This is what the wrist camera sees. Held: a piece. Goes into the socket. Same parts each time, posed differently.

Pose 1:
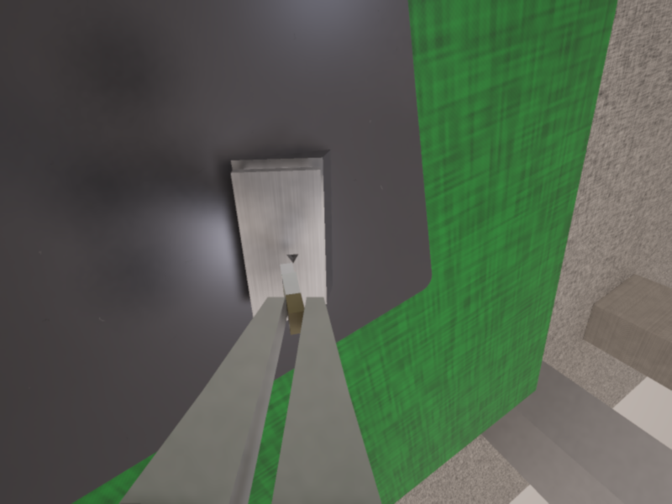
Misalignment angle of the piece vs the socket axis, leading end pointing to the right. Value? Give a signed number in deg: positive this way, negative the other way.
-7.1
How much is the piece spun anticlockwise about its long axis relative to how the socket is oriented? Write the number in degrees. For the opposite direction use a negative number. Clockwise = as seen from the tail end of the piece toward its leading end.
0.0
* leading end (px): (286, 266)
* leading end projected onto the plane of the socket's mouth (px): (286, 255)

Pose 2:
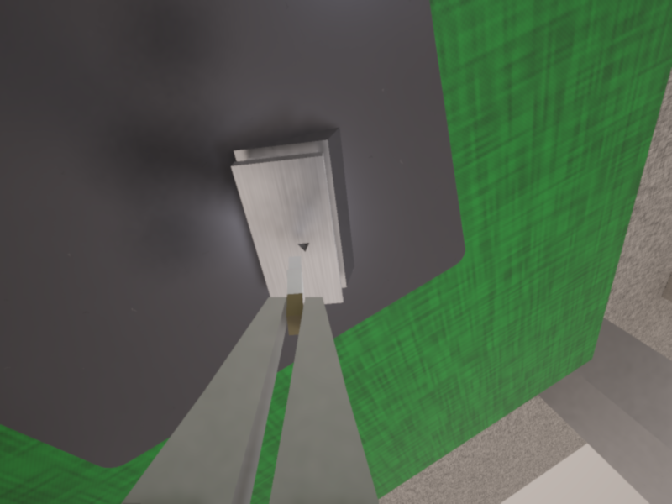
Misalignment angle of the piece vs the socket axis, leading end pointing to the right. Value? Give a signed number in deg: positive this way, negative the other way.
-6.1
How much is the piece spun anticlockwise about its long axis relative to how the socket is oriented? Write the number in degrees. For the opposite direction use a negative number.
-6.1
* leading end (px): (295, 259)
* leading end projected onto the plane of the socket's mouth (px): (297, 247)

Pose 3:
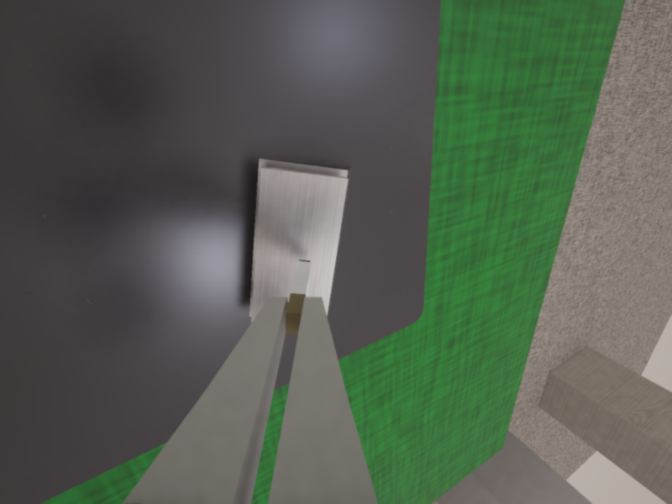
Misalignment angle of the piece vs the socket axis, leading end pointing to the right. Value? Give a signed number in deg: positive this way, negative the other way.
+8.8
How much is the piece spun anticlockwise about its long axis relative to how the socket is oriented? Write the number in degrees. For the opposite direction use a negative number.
+3.4
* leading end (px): (305, 264)
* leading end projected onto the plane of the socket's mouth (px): (304, 259)

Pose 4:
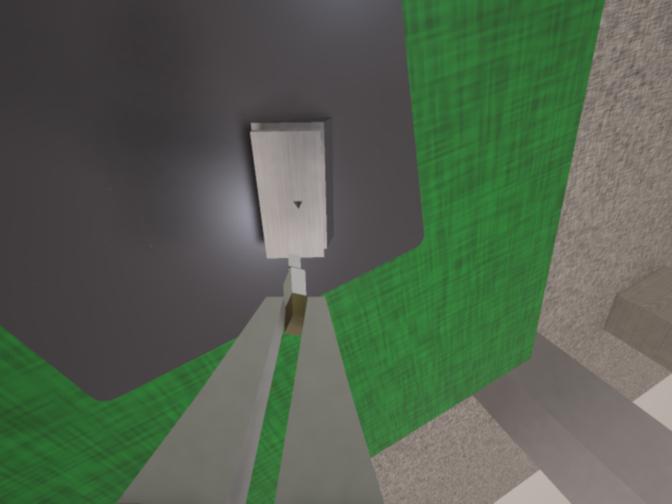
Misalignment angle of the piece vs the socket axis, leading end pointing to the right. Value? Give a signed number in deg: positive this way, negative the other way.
-6.8
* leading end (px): (292, 256)
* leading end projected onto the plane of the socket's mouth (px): (300, 204)
